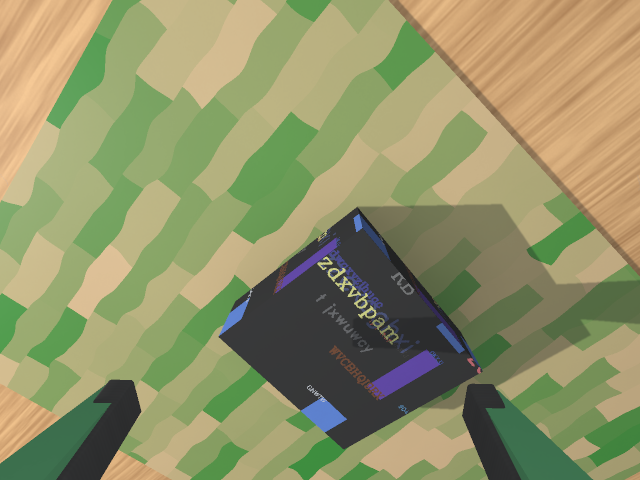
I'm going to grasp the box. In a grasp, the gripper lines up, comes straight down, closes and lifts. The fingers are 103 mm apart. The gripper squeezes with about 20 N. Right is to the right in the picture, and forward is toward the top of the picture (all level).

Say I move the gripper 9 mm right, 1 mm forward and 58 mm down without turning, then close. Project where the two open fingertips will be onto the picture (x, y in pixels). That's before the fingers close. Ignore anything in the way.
(217, 299) and (439, 300)

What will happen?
A finger hits the box on the way in.

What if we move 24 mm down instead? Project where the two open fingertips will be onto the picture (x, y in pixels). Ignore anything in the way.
(169, 348) and (441, 350)

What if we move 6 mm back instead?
(142, 411) and (461, 415)

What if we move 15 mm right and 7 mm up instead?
(175, 415) and (524, 420)

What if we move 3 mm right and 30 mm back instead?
(162, 461) and (459, 466)

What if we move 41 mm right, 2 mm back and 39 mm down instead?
(281, 328) and (530, 330)

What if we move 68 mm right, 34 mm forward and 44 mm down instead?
(348, 246) and (615, 246)
